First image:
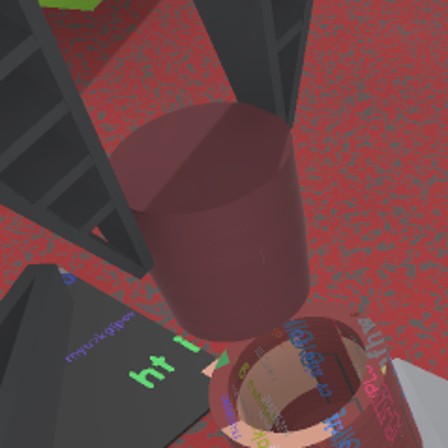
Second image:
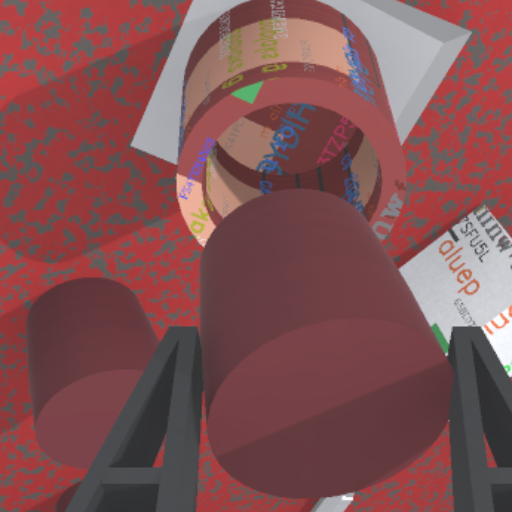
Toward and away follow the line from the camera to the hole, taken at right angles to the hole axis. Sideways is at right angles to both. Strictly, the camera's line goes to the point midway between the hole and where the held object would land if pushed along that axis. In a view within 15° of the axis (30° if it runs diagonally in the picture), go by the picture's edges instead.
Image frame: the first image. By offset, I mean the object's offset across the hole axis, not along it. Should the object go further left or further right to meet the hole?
right

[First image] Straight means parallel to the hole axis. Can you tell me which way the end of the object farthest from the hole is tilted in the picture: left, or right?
Right

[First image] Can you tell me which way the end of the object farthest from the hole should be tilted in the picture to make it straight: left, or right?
Left
